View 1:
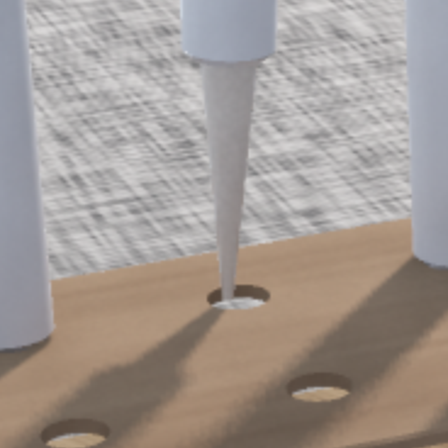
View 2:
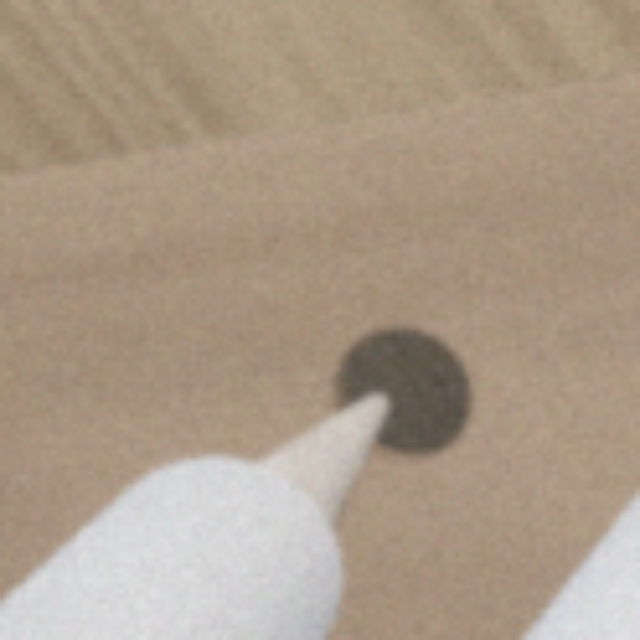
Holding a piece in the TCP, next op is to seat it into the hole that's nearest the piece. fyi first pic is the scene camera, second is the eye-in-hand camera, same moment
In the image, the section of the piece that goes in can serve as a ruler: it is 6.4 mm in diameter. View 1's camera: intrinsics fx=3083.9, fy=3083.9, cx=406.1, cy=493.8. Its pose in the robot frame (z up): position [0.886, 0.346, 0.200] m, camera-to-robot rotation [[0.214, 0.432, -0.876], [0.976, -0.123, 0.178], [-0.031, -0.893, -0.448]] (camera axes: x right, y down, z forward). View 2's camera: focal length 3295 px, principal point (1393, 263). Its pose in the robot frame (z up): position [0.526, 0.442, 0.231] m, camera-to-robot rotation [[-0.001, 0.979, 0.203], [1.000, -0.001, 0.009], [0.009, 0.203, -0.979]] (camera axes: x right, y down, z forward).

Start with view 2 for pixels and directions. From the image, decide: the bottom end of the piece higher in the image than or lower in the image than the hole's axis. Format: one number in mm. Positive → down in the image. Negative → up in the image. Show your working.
Tip at (377, 406), hole at (402, 395)
Gap along the axis ≈ 0.2 mm
Pushed straight in, it lands at (378, 405)
Its miss has a component of 9.9 px down in the image
Scale that way ≈ 18.72 px/mm
Offset = 9.9 / 18.72 = 0.5 mm
=> +0.5
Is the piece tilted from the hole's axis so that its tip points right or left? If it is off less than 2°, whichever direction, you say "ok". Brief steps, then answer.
Tip at (377, 406)
30 mm back along its center line: (216, 576)
If it were straight, that would be at (172, 577)
The difference has a component of 43.1 px right
At about 23.32 px/mm, that's 43.1 / 23.32 = 1.8 mm
Its back end leans asin(1.8 / 30) = 3° that way, so its tip points left
=> Left
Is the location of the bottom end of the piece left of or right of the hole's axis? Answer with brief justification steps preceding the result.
Tip at (377, 406), hole at (402, 395)
Gap along the axis ≈ 0.2 mm
Pushed straight in, it lands at (378, 405)
Its miss has a component of 25.0 px left
Scale that way ≈ 19.3 px/mm
Offset = 25.0 / 19.3 = 1.3 mm
=> Left
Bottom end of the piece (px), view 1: (227, 298)
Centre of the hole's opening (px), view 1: (238, 297)
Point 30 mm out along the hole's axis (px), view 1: (223, 41)
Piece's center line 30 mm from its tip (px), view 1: (228, 41)
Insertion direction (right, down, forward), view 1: [0.03, 0.89, 0.45]
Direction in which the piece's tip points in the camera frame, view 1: [-0.03, 0.90, 0.44]
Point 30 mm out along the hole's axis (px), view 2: (203, 564)
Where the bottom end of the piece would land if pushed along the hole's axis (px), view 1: (227, 300)
